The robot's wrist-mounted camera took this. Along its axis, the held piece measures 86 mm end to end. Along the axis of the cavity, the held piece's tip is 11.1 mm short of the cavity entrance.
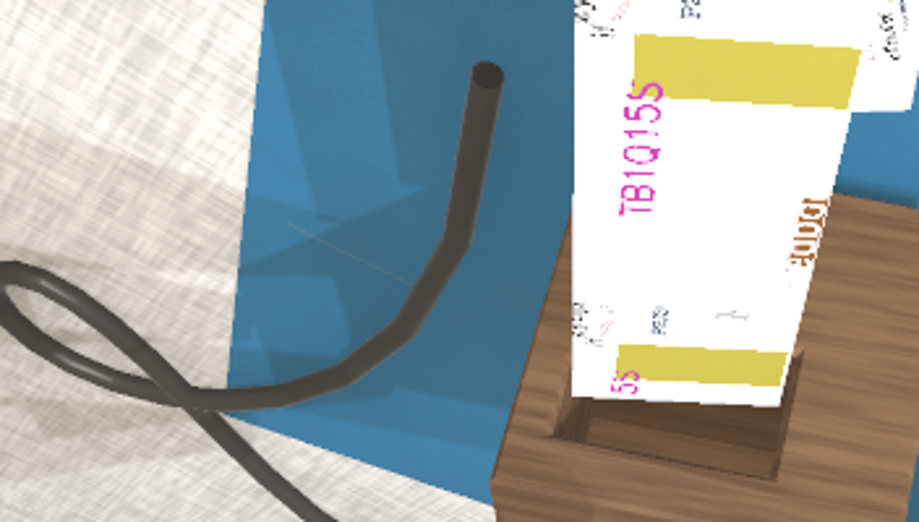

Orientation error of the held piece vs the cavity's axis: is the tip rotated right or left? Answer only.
left
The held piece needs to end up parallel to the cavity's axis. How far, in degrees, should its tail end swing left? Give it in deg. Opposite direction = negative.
3
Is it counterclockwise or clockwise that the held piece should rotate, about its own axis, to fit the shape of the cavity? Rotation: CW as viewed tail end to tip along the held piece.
clockwise
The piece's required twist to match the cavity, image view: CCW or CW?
CW
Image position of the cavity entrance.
(675, 391)
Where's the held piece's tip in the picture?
(676, 349)
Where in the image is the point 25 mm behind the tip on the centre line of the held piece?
(689, 239)
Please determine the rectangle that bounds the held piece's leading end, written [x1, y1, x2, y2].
[575, 295, 774, 405]
